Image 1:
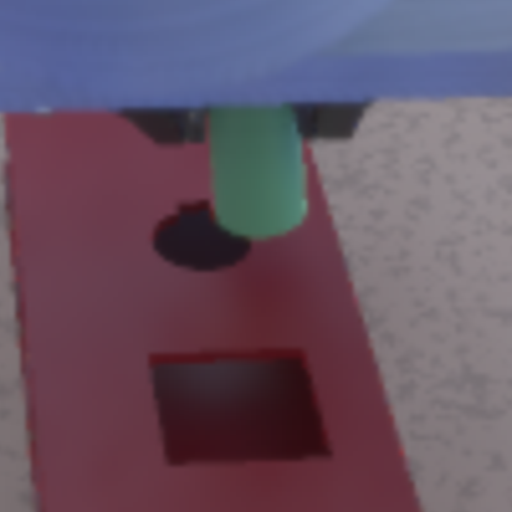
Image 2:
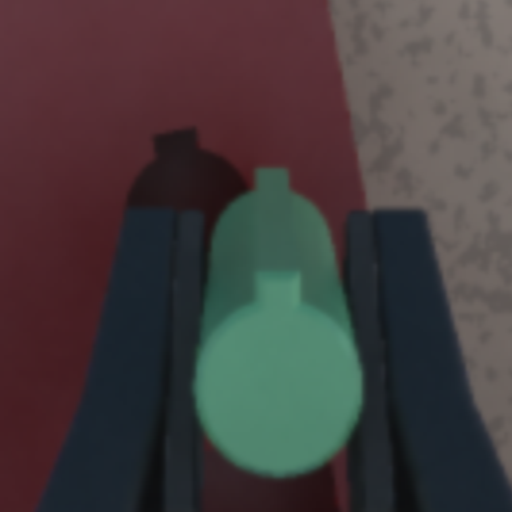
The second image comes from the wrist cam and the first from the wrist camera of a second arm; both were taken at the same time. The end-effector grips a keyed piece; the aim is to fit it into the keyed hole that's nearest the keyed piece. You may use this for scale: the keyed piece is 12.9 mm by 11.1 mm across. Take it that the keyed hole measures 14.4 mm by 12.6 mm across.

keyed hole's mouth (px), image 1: (201, 239)
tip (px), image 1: (261, 212)
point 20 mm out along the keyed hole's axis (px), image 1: (207, 108)
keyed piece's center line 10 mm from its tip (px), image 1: (255, 146)
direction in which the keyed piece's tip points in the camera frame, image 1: [0.14, 0.85, 0.51]
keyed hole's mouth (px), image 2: (189, 215)
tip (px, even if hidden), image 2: (271, 248)
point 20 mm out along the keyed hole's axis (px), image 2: (206, 262)
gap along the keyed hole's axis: 6.3 mm
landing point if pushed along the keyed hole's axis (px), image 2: (263, 234)
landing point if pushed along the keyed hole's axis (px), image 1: (258, 253)
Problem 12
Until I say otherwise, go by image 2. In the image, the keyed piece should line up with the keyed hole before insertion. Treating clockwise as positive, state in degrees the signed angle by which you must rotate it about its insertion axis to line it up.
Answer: -11°
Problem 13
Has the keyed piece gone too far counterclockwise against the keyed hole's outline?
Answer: No
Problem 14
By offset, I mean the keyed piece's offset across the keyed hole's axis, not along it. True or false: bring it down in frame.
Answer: False
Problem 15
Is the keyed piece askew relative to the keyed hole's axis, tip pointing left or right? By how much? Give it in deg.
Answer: 7° right
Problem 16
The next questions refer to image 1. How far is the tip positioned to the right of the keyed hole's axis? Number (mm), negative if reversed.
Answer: 7.2
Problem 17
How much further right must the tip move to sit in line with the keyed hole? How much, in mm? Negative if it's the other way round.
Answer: -7.2
